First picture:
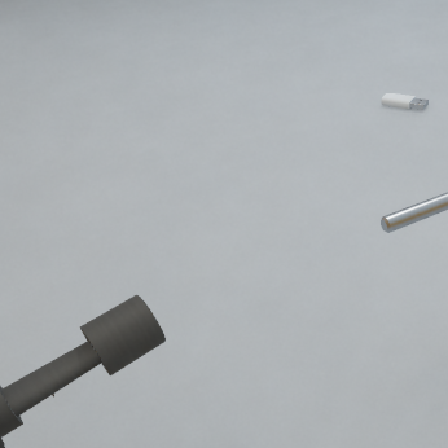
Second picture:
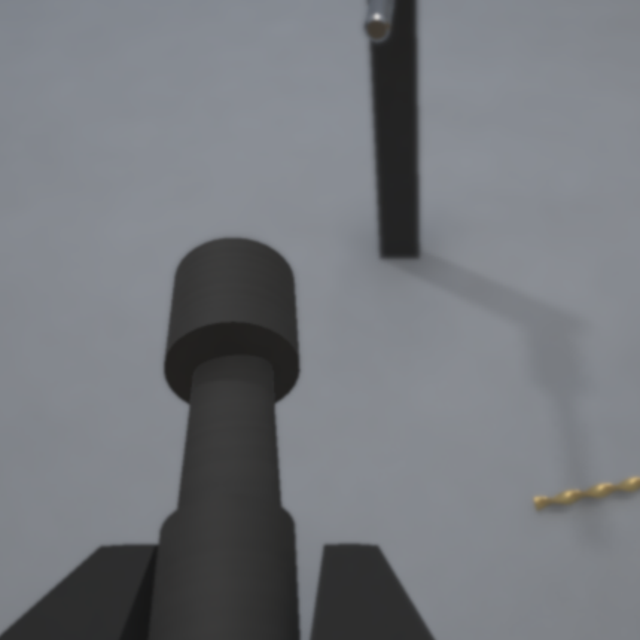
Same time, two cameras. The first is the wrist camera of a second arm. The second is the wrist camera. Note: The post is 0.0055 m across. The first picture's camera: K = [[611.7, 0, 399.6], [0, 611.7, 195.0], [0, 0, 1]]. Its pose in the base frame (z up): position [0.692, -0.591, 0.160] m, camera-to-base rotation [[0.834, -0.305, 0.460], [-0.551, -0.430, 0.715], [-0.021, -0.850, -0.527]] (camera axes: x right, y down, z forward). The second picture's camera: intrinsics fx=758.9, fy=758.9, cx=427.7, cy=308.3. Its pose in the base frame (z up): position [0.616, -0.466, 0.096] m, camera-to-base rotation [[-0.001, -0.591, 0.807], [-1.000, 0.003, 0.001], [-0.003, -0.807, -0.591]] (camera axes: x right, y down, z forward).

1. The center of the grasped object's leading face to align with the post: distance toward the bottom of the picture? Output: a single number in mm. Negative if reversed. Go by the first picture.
-0.6
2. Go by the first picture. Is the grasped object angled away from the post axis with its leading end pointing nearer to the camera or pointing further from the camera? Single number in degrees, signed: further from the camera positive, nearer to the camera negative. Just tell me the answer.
+4
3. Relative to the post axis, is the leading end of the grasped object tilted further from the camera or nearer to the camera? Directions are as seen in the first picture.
Further
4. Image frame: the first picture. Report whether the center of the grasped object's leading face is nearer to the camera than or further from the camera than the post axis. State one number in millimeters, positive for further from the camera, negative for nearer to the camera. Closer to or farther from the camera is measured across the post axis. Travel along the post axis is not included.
+21.1
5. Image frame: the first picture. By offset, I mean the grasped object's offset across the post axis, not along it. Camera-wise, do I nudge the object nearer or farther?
nearer
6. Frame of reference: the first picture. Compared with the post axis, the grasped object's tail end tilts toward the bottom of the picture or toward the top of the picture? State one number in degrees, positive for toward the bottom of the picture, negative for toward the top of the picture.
+11
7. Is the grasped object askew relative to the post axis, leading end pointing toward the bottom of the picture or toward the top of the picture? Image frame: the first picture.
Up
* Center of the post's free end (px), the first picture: (383, 225)
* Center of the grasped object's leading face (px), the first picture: (151, 317)
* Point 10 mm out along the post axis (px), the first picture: (356, 236)
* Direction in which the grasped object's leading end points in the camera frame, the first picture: [0.72, -0.46, 0.52]
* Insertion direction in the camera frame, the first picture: [0.83, -0.31, 0.46]
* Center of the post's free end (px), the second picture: (376, 29)
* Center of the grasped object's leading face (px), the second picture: (235, 283)
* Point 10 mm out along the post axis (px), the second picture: (373, 45)
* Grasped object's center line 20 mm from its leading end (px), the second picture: (232, 391)
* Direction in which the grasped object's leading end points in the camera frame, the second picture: [-0.17, -0.66, 0.73]
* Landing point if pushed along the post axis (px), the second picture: (303, 96)
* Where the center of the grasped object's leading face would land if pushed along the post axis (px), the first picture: (360, 236)
